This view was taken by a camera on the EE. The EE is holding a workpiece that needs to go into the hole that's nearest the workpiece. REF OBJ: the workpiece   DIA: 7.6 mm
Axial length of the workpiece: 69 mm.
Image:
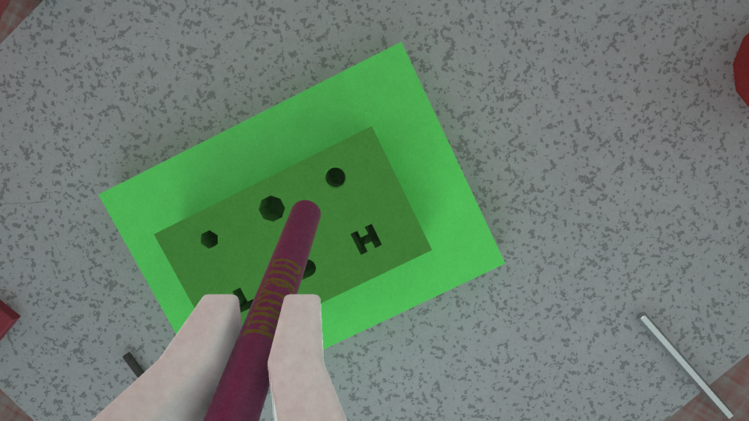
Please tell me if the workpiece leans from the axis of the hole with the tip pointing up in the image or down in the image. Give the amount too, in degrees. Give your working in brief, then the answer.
Tip at (306,213)
50 mm back along its center line: (257,349)
If it were straight, that would be at (266,255)
The difference has a component of 100.3 px down in the image
At about 5.85 px/mm, that's 100.3 / 5.85 = 17.1 mm
Its back end leans asin(17.1 / 50) = 20° that way, so its tip points up in the image
So: Up, 20°
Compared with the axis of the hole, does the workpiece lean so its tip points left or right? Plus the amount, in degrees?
Right, 3°
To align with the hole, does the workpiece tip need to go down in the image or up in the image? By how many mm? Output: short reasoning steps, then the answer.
Tip at (306,213), hole at (335,177)
Gap along the axis ≈ 85.1 mm
Pushed straight in, it lands at (332,185)
Its miss has a component of 8.4 px down in the image
Scale that way ≈ 2.44 px/mm
Offset = 8.4 / 2.44 = 3.4 mm
So: Up, 3.4 mm
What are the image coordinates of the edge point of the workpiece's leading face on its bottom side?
(307,226)
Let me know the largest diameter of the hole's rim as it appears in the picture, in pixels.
20 px
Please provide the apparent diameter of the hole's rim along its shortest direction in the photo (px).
20 px
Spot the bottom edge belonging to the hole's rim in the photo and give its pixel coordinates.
(335,187)
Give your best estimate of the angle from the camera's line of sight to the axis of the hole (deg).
6°
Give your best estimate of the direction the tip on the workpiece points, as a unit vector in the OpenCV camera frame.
[0.05, -0.46, 0.89]
